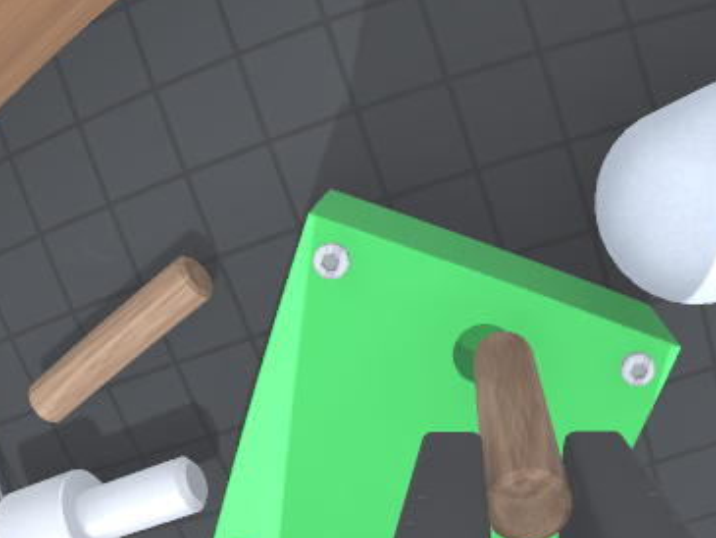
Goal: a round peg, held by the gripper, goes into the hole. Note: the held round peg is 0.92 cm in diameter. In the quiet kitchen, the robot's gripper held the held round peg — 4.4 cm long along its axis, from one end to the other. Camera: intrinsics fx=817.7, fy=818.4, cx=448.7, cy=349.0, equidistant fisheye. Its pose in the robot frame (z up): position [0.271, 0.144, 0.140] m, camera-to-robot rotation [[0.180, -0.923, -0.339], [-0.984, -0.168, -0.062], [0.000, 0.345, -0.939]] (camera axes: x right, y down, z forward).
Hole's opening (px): (485, 354)
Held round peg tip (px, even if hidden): (503, 358)
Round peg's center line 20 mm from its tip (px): (512, 413)
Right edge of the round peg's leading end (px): (527, 354)
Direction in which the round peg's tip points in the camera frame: [0.00, -0.35, 0.94]
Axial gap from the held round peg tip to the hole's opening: 1.0 mm
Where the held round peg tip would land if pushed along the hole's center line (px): (502, 355)
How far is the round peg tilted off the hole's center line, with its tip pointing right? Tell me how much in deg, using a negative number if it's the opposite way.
0
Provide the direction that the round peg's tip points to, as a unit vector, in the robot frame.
[0.00, 0.00, -1.00]
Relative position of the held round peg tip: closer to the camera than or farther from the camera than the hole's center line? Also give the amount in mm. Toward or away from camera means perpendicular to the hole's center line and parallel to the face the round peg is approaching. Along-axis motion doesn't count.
0.6 mm farther
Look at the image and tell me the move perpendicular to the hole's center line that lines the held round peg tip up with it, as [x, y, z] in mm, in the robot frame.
[-0.3, 2.7, 0.0]
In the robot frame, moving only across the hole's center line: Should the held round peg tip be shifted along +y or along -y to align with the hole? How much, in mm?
2.7 mm +y
